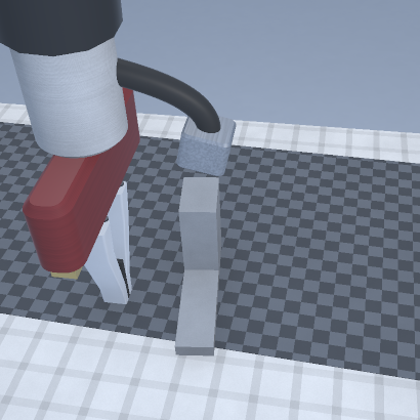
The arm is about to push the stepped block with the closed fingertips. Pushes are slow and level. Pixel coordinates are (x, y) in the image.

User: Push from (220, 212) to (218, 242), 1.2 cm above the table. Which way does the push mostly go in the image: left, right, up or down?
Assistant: down

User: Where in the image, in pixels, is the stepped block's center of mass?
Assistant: (201, 245)

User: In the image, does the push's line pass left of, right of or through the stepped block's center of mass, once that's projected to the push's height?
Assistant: Right of it

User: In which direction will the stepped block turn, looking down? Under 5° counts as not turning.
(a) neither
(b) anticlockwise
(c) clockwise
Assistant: c
